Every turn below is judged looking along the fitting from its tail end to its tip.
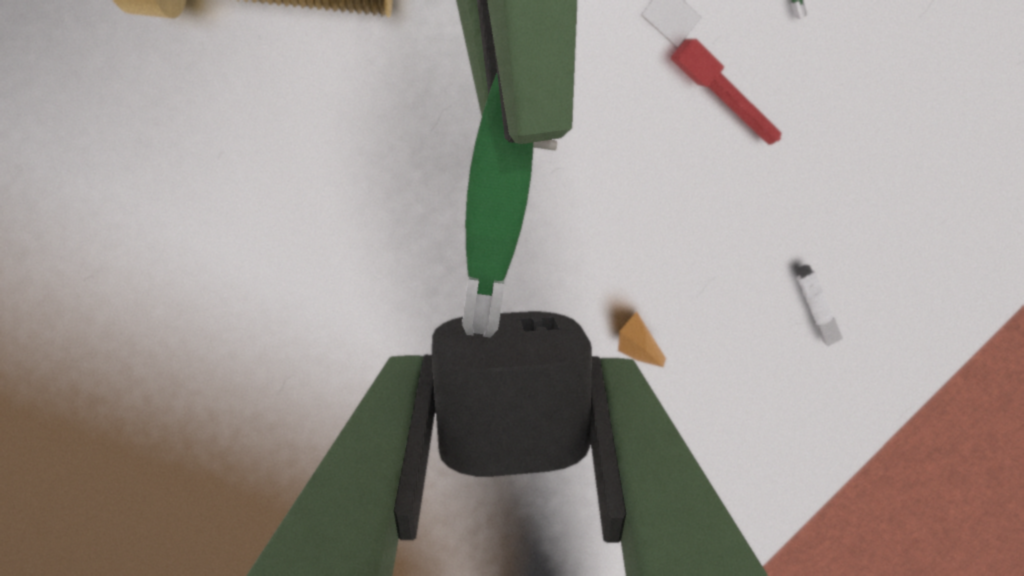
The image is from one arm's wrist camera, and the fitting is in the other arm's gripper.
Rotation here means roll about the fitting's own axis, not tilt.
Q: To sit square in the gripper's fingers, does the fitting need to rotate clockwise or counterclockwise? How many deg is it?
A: 11 degrees counterclockwise
